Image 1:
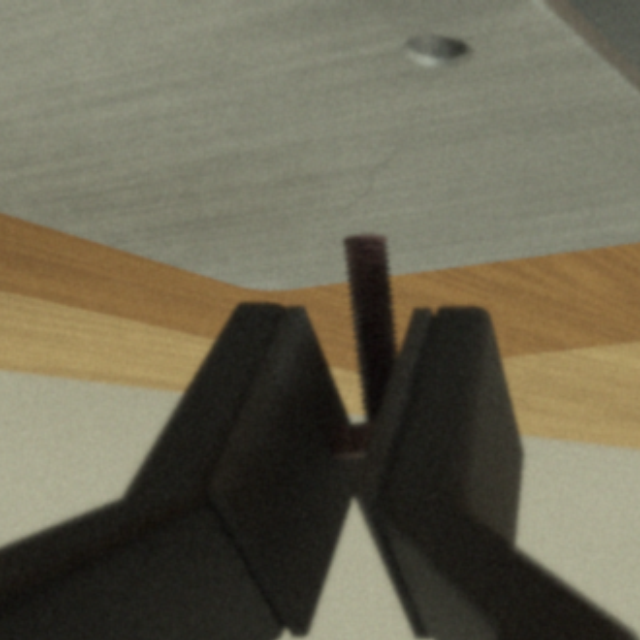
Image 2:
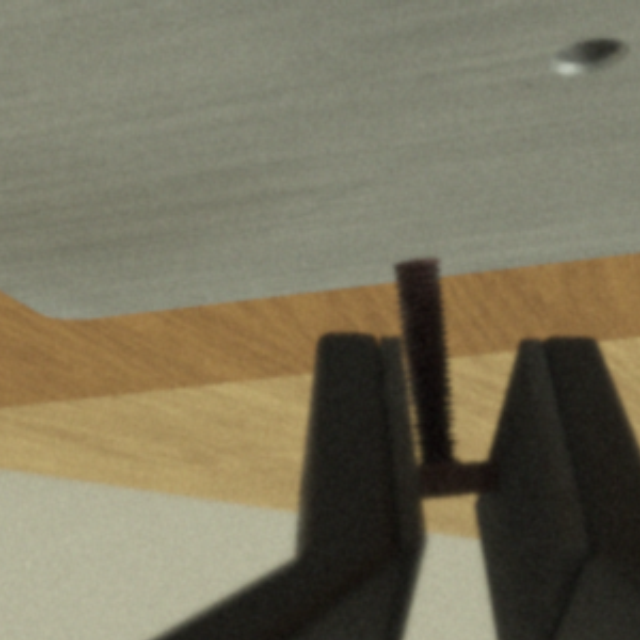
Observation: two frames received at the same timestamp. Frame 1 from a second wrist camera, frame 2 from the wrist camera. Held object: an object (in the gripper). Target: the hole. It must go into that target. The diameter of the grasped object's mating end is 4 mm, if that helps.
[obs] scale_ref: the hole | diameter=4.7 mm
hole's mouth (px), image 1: (437, 51)
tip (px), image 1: (365, 238)
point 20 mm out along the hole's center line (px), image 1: (440, 297)
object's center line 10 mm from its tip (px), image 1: (376, 348)
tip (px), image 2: (416, 262)
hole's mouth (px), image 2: (588, 56)
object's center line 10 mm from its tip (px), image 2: (429, 383)
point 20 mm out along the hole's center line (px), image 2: (608, 327)
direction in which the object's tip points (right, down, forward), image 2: [-0.11, -0.99, 0.00]
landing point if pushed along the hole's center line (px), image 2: (408, 135)
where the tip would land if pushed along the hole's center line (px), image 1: (364, 123)
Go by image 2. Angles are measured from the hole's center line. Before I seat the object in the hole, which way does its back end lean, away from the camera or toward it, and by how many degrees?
Away from the camera, by 6.7 degrees.
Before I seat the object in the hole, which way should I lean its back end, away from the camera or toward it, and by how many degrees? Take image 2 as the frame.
Toward the camera, by 6.7 degrees.
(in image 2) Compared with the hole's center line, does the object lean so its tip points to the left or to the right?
left
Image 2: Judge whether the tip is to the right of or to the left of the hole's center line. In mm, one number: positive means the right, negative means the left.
-13.8
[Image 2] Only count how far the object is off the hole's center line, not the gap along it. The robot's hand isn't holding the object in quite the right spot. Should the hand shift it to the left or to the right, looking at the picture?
It should shift it to the right.
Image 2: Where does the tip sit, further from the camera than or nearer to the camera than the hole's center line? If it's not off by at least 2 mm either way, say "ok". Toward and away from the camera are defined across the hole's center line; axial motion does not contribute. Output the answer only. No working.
further
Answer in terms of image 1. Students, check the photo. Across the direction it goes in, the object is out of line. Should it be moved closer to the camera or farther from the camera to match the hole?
Closer
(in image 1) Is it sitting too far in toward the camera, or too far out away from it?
Too far out away from it
